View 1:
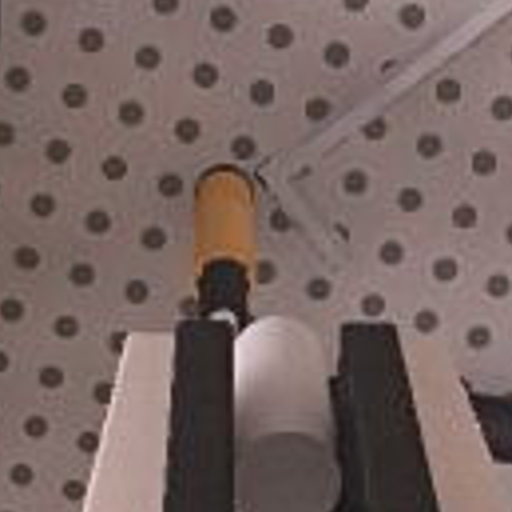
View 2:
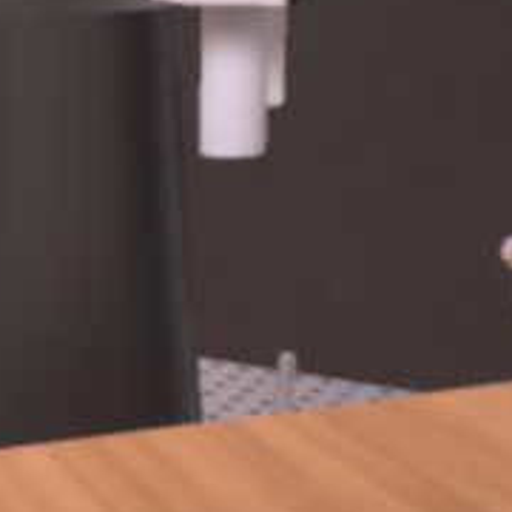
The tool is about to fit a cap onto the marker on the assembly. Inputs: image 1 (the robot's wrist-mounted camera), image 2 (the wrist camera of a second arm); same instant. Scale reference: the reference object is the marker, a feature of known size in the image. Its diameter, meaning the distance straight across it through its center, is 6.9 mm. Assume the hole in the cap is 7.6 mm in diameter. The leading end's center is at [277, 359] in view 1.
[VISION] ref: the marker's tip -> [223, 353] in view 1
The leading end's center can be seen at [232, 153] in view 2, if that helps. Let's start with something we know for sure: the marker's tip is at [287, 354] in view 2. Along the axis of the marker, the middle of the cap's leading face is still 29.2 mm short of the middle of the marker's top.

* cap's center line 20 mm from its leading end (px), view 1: [282, 432]
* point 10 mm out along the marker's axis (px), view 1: [223, 384]
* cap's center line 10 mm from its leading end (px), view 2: [234, 83]
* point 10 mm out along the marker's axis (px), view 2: [292, 291]
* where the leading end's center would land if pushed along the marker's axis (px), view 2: [221, 340]
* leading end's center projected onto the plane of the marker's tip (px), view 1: [270, 269]
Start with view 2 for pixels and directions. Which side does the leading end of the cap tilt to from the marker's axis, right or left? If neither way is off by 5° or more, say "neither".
neither
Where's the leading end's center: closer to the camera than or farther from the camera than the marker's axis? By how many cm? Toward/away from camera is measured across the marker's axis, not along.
0.62 cm farther
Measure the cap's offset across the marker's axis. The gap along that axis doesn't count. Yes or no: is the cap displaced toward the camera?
No
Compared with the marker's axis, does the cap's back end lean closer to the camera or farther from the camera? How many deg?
0.1° farther
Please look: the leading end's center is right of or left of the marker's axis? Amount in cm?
1.03 cm left
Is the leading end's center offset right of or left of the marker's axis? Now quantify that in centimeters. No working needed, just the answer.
1.03 cm left
